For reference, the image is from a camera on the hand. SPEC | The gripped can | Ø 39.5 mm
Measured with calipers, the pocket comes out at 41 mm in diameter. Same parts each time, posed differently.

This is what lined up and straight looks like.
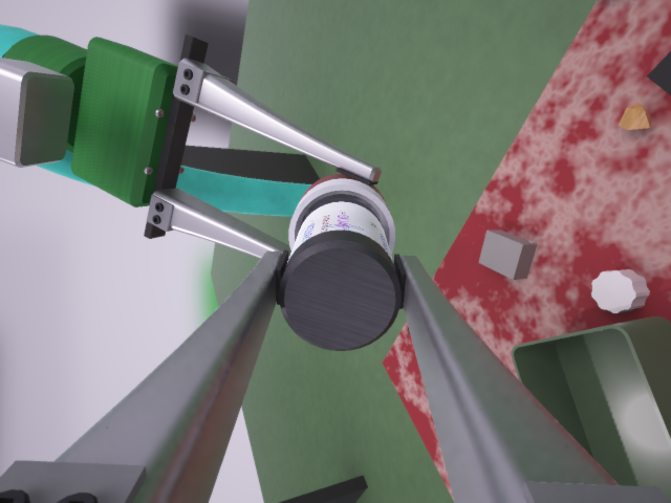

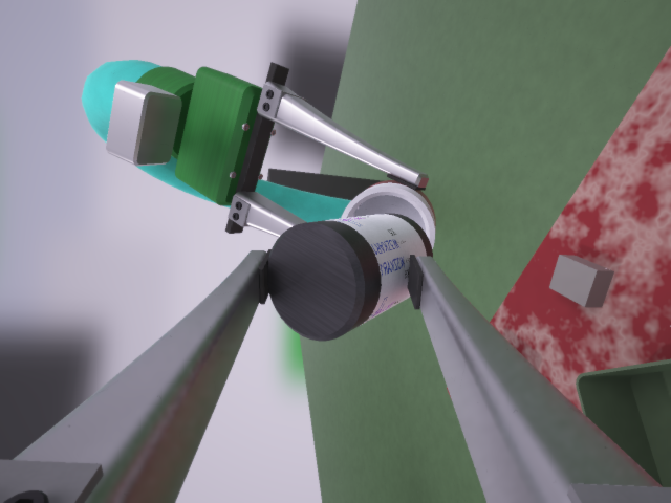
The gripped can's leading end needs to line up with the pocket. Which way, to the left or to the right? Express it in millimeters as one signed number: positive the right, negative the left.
-6.8
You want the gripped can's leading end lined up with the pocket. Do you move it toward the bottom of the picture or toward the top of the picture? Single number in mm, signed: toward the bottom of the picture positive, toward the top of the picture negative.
-3.3
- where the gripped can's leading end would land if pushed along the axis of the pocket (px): (398, 241)

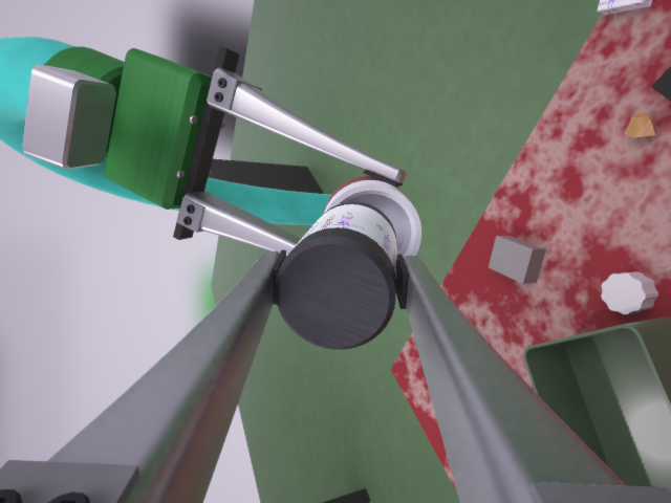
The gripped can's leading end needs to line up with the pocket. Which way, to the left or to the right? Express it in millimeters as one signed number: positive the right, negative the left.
8.1
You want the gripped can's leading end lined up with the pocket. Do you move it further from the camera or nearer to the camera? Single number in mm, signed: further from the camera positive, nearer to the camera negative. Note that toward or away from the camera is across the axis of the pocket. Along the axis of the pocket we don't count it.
1.4
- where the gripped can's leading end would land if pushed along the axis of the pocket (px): (354, 235)

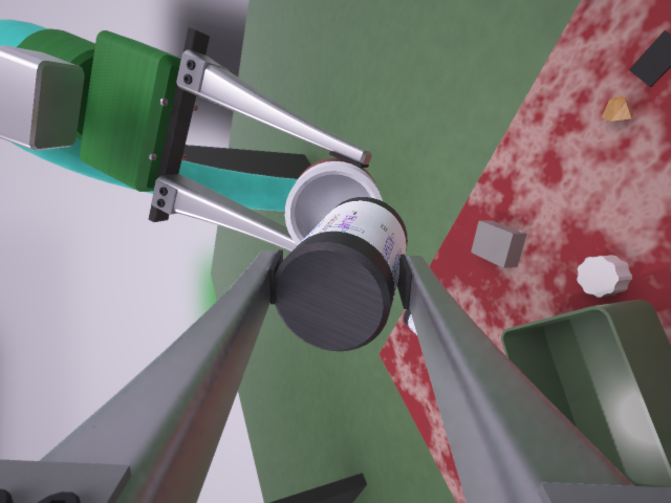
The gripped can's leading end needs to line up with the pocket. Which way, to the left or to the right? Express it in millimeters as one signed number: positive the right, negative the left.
-14.8
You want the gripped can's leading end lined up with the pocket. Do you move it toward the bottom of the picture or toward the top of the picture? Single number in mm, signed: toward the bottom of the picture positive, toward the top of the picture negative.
-5.3
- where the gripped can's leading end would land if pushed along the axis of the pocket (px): (363, 225)

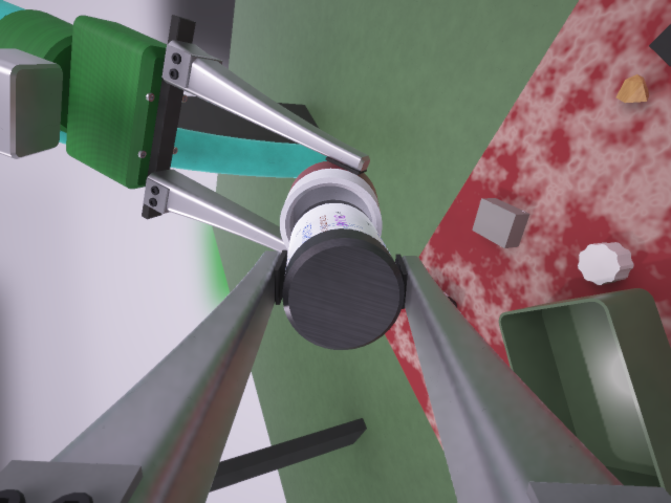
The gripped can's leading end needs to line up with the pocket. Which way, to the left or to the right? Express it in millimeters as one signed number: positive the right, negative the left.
-1.7
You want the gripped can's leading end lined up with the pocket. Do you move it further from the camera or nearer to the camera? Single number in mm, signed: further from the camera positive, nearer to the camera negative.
-1.8
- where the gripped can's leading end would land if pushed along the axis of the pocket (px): (333, 231)

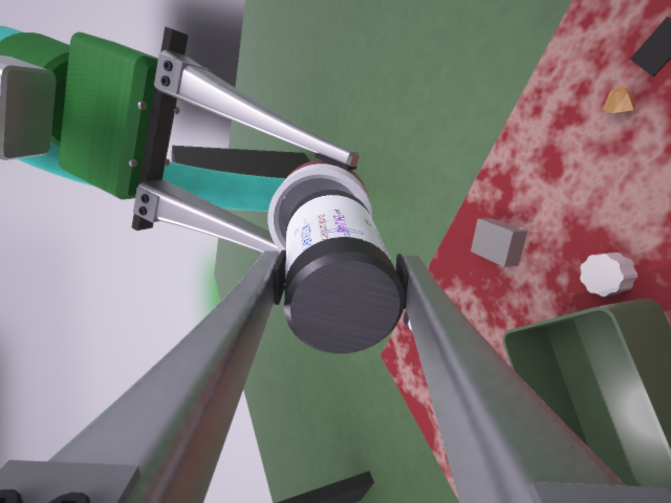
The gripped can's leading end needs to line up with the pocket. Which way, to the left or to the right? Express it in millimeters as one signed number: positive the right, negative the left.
-5.0
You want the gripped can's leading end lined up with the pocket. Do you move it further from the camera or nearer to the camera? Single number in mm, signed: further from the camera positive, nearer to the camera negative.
-0.7
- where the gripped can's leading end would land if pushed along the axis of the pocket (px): (330, 224)

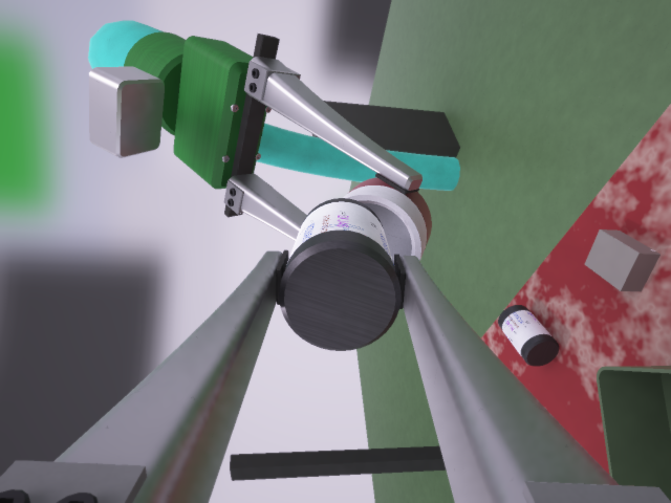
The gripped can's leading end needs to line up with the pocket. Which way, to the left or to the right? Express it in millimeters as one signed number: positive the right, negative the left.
11.0
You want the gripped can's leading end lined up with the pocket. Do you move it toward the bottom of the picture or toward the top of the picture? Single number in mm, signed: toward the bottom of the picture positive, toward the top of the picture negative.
4.8
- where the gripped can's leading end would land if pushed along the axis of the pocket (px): (346, 233)

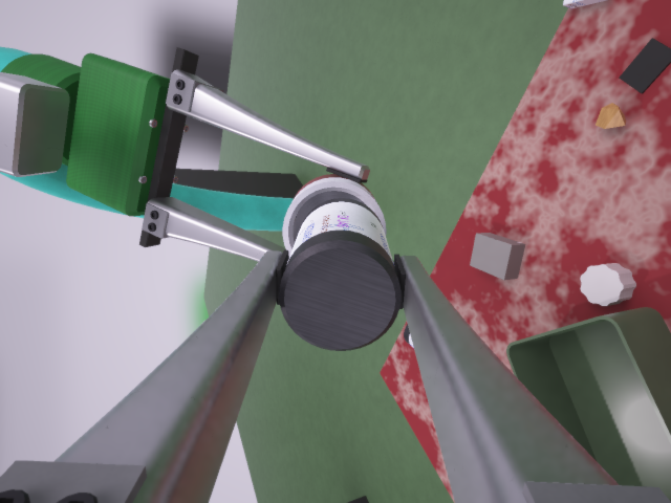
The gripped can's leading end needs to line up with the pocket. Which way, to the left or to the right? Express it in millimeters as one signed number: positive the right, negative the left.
-3.5
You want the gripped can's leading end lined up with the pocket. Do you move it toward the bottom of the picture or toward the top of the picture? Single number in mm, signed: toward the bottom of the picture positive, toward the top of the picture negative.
-0.5
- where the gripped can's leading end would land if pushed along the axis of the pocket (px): (341, 234)
